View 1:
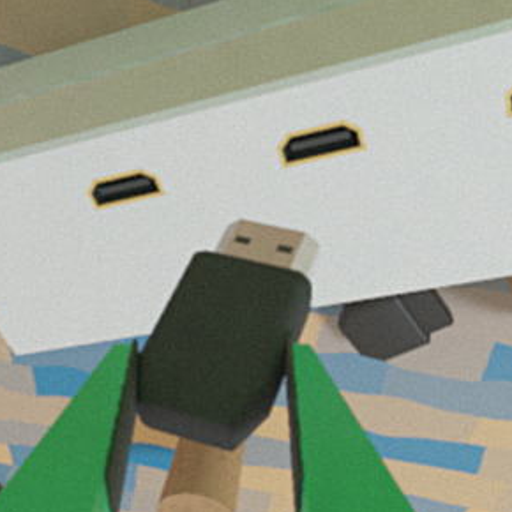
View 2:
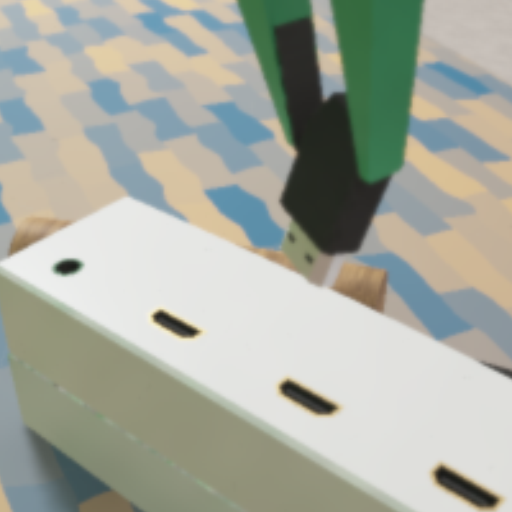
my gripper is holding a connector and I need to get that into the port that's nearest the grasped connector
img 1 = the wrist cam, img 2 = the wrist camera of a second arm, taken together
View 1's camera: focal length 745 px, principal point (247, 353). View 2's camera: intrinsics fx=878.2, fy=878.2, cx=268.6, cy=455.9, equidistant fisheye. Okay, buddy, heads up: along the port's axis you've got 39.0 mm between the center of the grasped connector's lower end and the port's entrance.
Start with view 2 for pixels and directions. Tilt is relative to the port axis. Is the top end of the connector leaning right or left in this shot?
Right.
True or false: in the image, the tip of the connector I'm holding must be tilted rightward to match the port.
True
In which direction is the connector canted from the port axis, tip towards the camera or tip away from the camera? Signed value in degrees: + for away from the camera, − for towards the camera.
3.6
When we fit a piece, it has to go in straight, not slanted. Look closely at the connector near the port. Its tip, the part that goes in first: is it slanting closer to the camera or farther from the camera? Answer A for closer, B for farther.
B
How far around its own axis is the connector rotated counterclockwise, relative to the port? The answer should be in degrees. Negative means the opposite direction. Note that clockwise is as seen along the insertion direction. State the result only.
-17.8
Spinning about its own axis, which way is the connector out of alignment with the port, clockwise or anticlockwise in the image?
It's out clockwise.
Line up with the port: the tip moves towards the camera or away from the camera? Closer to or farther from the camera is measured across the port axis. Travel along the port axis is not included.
Away
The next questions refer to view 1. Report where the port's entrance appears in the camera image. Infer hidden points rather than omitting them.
(319, 143)
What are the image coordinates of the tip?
(273, 235)
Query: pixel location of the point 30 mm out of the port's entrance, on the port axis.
(306, 234)
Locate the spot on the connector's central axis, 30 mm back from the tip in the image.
(196, 402)
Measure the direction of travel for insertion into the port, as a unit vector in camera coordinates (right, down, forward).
[0.14, -0.68, 0.72]
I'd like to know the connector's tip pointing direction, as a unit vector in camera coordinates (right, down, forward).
[0.33, -0.77, 0.54]
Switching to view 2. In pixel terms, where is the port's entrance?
(306, 398)
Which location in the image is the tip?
(302, 264)
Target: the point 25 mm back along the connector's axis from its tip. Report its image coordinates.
(347, 153)
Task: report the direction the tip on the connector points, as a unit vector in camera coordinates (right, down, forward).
[-0.28, 0.62, 0.73]
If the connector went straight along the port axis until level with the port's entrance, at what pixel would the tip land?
(295, 418)
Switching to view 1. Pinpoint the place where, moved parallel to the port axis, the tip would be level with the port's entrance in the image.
(298, 113)
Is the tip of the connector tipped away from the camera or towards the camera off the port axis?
Towards
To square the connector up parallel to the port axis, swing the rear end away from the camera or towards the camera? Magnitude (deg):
Towards, 12.0°
